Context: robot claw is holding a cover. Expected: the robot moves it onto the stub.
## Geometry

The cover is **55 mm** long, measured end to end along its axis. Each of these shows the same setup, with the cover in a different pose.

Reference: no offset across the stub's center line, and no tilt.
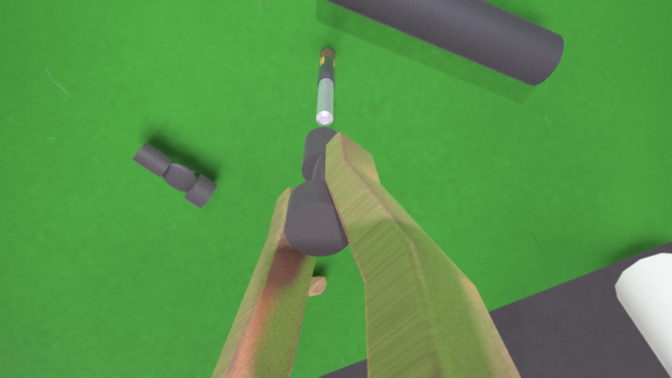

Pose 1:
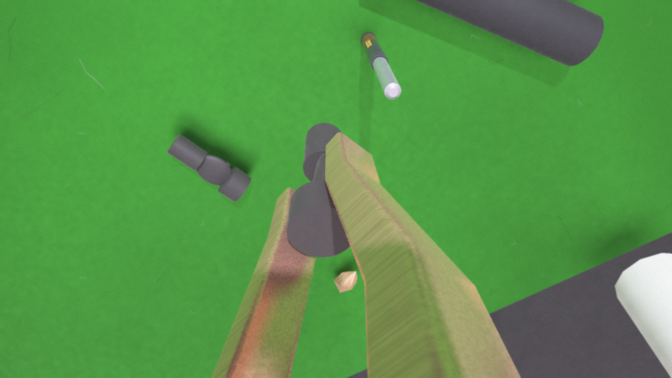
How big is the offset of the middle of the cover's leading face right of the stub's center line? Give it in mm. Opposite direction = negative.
-32.5
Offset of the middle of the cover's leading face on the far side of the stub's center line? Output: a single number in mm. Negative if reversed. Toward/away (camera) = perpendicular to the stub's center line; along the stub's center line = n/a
0.9
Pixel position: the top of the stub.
(393,92)
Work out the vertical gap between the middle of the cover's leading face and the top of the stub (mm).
25.3 mm

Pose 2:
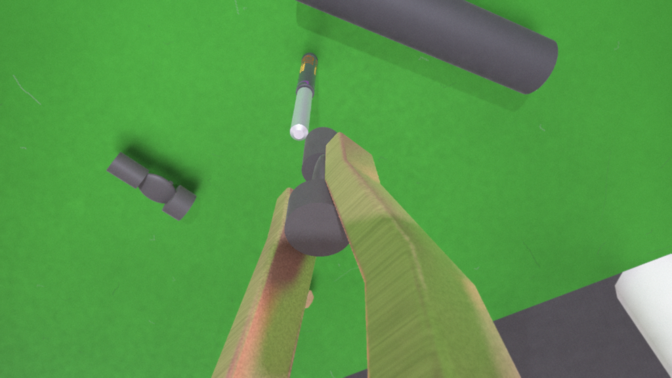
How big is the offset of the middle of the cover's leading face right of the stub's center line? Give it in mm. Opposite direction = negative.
10.2
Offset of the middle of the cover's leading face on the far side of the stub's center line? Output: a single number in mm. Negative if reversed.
0.1
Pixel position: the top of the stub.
(298,134)
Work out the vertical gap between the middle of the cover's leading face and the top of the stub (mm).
5.1 mm

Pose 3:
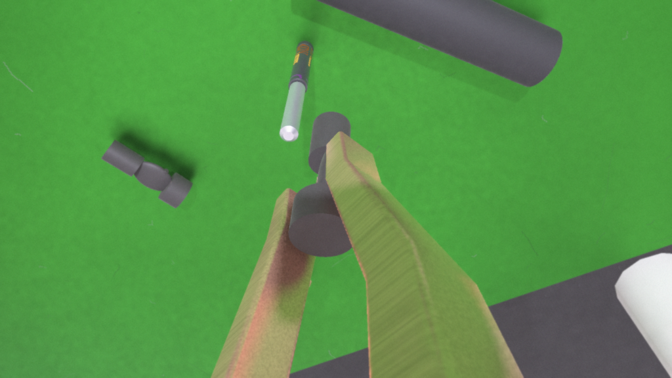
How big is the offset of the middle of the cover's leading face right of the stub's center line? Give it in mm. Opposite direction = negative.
16.5
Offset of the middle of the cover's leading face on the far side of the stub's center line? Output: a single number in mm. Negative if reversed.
-7.3
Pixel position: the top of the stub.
(288,136)
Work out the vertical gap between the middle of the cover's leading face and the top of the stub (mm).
1.0 mm

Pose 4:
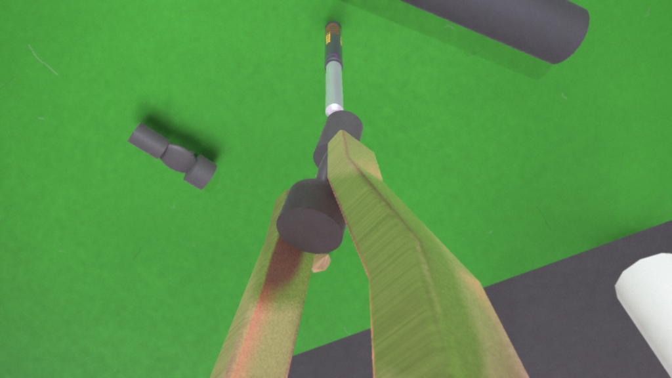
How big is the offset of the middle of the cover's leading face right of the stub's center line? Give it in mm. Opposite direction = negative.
3.8
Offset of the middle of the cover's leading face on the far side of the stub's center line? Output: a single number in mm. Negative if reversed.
-0.9
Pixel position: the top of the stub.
(334,113)
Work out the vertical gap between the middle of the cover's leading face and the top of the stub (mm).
10.8 mm

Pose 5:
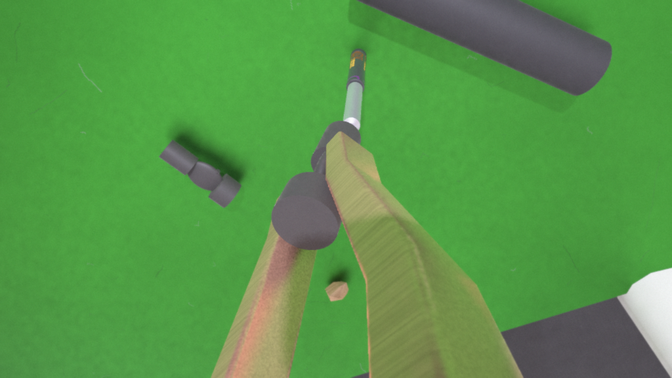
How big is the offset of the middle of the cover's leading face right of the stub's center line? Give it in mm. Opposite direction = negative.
-2.9
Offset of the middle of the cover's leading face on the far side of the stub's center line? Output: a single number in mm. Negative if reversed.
-1.7
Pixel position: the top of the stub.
(351,127)
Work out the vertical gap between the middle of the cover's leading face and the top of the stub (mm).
13.0 mm

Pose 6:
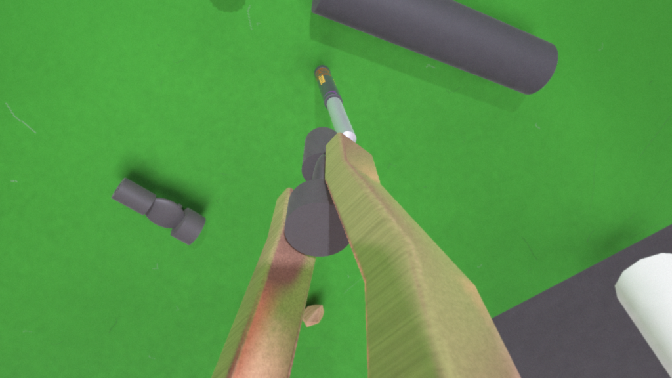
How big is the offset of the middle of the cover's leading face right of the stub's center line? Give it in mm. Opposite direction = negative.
-9.8
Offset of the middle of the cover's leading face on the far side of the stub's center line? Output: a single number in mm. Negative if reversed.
-4.6
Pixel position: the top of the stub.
(348,141)
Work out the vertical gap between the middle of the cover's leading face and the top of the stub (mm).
3.9 mm

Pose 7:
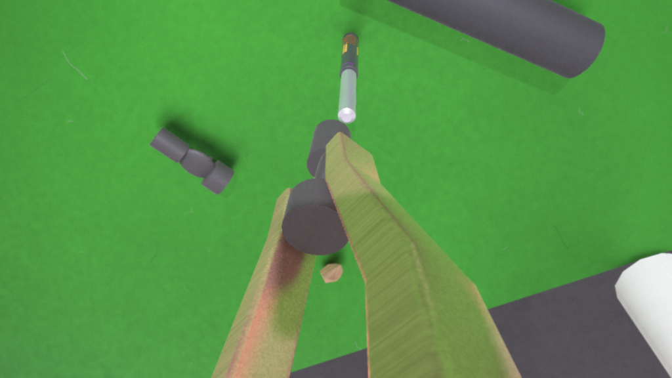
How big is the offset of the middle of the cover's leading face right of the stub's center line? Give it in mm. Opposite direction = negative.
-5.3
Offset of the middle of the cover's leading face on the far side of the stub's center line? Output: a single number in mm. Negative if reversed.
0.8
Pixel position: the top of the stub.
(346,117)
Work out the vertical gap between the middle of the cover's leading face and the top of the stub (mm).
13.7 mm
